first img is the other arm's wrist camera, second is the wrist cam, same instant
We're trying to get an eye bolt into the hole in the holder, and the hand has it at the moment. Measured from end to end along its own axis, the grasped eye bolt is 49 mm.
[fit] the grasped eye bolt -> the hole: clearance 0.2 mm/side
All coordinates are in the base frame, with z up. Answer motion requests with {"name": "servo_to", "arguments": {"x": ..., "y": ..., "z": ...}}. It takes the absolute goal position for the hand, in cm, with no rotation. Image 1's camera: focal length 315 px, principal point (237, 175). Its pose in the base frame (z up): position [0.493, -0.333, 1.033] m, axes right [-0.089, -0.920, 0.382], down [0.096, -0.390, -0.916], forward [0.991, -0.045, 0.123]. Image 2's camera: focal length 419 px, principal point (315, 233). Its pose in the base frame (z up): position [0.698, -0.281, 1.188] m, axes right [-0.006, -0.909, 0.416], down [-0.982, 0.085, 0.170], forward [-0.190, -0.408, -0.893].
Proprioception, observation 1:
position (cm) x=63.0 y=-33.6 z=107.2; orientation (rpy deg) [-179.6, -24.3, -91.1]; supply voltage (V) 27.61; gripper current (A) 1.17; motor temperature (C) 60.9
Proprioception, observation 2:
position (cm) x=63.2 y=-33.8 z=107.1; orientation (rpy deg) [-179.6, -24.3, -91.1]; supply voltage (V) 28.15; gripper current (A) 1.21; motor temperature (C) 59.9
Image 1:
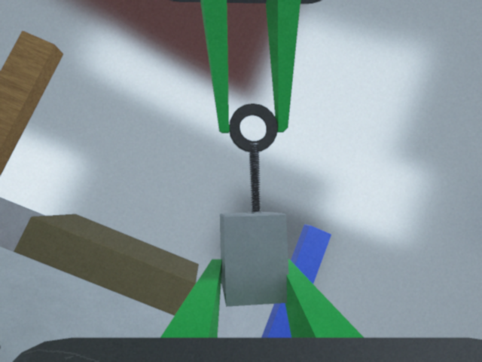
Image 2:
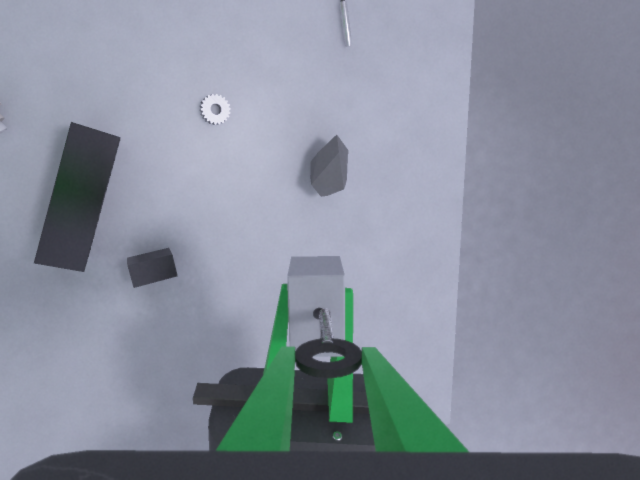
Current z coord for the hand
107.1 cm
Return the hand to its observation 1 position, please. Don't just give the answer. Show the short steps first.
Now at x=63.2 y=-33.8 z=107.1
Move by x=-0.2 y=0.2 z=0.1
x: 63.2 - 0.2 = 63.0
y: -33.8 + 0.2 = -33.6
z: 107.1 + 0.1 = 107.2
=> {"name": "servo_to", "arguments": {"x": 63.0, "y": -33.6, "z": 107.2}}
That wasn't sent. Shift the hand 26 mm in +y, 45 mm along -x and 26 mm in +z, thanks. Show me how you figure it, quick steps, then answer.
Now at x=63.2 y=-33.8 z=107.1
Move by x=-4.5 y=2.6 z=2.6
x: 63.2 - 4.5 = 58.7
y: -33.8 + 2.6 = -31.2
z: 107.1 + 2.6 = 109.7
=> {"name": "servo_to", "arguments": {"x": 58.7, "y": -31.2, "z": 109.7}}
